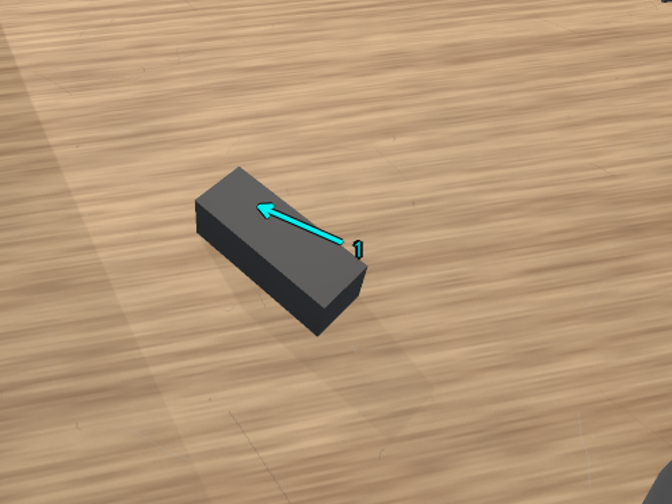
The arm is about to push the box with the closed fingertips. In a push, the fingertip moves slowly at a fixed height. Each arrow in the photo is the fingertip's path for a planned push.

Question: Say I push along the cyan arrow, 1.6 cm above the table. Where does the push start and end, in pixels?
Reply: From (340, 242) to (259, 206)

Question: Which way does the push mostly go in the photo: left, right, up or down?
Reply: left

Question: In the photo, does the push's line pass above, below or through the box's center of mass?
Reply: Above it

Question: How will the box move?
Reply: It slides, and turns counterclockwise by about 10° (seen from above).
